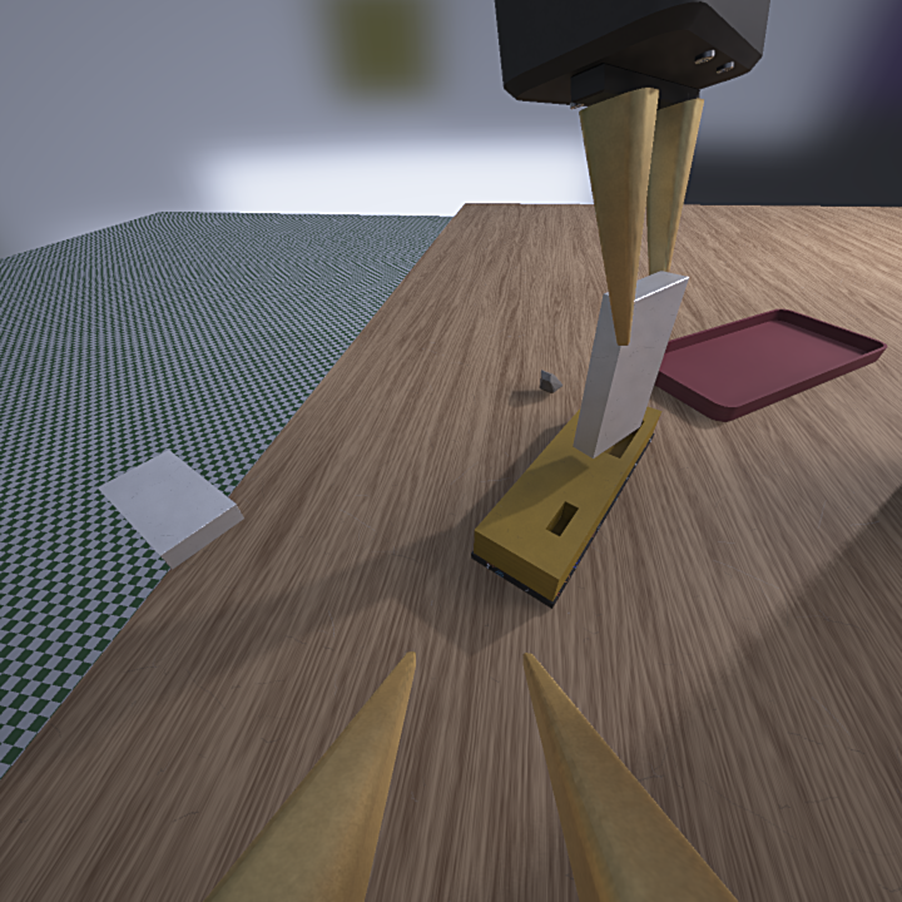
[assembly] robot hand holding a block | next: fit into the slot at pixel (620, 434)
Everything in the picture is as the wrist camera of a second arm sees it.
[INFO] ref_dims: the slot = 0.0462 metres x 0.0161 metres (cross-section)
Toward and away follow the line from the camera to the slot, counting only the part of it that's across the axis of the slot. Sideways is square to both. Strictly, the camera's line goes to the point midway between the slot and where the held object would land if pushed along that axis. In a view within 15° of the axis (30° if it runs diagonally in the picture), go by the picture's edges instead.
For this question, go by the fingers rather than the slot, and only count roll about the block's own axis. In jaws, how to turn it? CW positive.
-15°
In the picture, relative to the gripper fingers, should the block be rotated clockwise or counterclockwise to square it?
It should be rotated counterclockwise.
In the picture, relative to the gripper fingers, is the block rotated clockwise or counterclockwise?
It's rotated clockwise.
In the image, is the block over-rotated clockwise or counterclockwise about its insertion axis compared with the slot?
clockwise
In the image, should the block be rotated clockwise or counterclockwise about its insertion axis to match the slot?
counterclockwise
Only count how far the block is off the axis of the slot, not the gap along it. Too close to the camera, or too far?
Too close.
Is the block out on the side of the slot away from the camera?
No
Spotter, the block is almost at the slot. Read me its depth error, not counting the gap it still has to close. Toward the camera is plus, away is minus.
+30 mm
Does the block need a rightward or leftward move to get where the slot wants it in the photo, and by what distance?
Rightward, 7 mm
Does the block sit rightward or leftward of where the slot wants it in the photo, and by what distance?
Leftward, 7 mm
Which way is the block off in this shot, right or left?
It's off to the left.
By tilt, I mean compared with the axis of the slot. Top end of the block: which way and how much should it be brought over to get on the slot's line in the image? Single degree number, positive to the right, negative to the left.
2°
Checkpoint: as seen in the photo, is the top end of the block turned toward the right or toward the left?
left
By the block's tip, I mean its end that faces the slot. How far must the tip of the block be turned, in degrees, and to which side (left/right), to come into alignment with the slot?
2 degrees, left
